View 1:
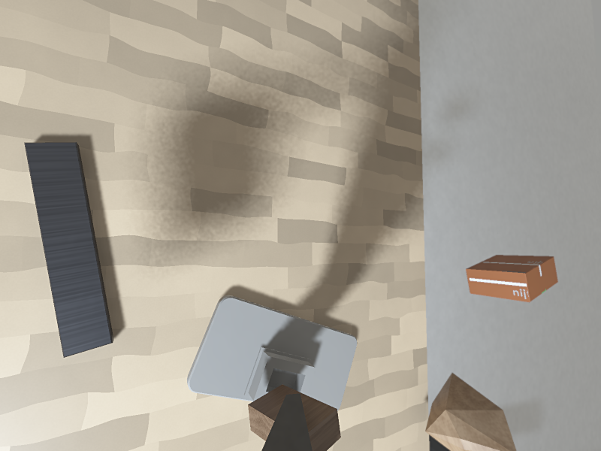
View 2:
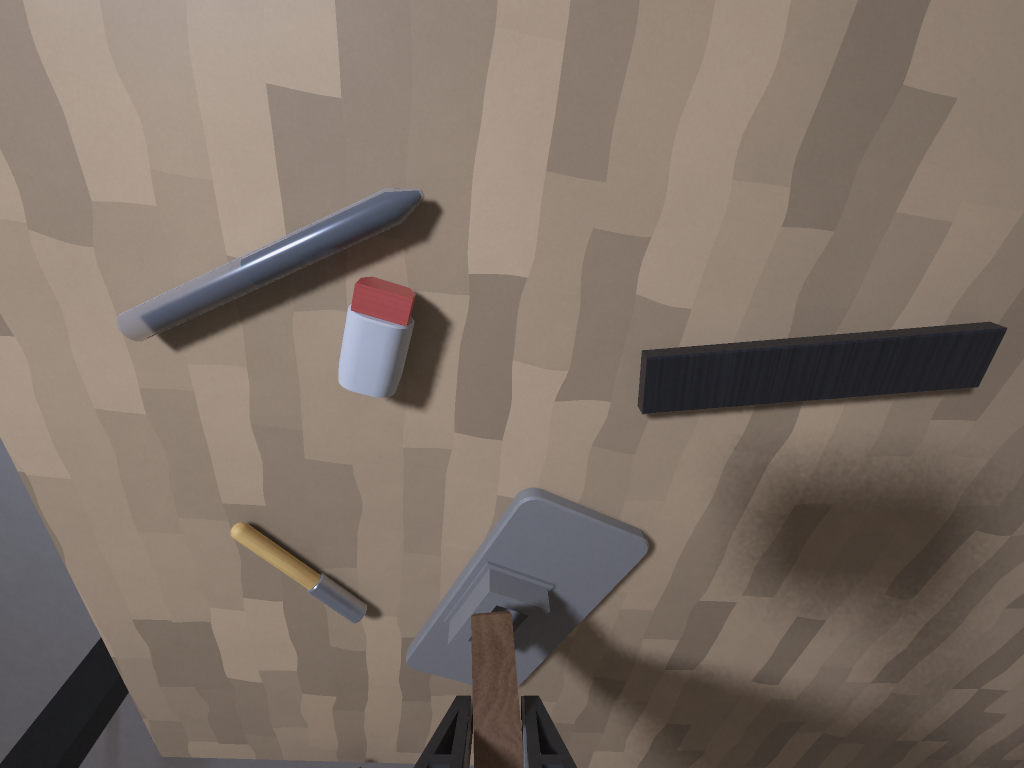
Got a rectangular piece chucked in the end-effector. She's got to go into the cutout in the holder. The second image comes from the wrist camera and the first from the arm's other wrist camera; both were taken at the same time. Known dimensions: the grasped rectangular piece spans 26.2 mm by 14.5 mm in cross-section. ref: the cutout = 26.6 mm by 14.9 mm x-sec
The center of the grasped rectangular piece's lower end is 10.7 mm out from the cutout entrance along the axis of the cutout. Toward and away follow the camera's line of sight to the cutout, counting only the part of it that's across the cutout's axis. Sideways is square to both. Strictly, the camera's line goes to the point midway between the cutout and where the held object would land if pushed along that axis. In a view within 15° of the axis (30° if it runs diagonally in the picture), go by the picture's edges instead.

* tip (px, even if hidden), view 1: [266, 405]
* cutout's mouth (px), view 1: [286, 383]
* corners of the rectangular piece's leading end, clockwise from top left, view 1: [248, 404], [279, 386], [282, 405], [251, 426]
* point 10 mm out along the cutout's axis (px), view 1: [293, 389]
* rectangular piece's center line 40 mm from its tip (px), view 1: [312, 431]
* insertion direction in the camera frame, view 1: [-0.48, 0.07, 0.88]
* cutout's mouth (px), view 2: [497, 628]
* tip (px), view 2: [491, 624]
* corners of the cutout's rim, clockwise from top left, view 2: [496, 605], [528, 615], [498, 650], [467, 641]
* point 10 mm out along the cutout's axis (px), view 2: [497, 652]
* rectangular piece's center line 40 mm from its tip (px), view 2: [498, 760]
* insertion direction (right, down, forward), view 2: [-0.03, -0.48, 0.88]
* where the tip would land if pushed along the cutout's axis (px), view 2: [491, 598]
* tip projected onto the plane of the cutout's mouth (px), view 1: [260, 396]
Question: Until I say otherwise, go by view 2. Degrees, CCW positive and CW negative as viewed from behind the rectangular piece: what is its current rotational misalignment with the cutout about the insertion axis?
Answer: 28.1°
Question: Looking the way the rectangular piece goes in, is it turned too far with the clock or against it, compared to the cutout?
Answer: Against it
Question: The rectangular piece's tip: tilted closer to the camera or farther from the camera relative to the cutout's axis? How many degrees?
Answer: closer, 15.0°
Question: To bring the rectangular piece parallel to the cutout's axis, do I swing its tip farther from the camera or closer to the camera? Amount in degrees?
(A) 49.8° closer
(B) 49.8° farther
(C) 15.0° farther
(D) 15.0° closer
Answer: C
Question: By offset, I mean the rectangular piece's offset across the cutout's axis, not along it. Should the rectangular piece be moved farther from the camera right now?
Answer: Yes
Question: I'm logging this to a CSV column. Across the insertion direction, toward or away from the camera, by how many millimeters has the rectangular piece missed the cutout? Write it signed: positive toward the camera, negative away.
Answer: 19.3
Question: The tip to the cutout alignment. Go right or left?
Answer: right
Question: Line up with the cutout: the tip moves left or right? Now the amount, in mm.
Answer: right, 2.4 mm
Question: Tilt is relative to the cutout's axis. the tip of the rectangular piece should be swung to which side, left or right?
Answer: right
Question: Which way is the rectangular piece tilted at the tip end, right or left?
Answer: Left
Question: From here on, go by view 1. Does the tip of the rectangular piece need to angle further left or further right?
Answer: Further right
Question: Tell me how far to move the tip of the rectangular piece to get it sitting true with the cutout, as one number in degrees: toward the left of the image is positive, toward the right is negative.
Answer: -14.4°
